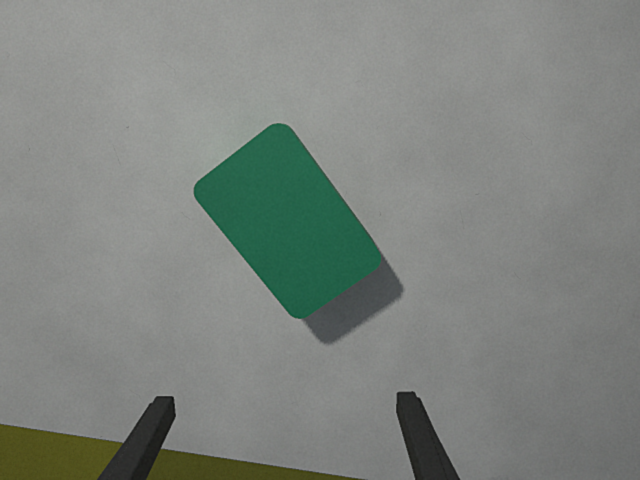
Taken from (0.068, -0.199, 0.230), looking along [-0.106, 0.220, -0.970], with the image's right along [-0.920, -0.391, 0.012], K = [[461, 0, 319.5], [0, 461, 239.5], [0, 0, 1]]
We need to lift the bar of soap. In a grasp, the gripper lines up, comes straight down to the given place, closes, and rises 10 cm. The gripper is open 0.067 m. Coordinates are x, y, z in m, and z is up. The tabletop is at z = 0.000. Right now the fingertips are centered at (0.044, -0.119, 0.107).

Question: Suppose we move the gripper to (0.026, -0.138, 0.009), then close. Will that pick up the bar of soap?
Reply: No

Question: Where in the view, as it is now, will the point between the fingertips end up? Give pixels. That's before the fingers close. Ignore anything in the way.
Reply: (343, 272)

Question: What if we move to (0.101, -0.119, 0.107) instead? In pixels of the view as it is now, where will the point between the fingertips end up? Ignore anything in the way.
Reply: (101, 336)

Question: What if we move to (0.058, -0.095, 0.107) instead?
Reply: (214, 452)
